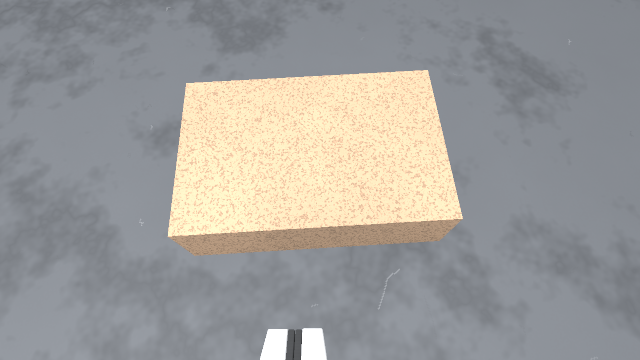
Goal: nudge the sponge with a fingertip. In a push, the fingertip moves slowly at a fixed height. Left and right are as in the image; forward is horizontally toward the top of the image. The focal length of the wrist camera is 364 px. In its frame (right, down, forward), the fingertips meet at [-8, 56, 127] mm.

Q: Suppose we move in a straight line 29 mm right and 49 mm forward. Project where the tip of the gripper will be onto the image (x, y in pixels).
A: [371, 208]

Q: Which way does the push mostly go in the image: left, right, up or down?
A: up

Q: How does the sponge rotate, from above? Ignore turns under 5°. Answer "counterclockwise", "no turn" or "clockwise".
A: counterclockwise
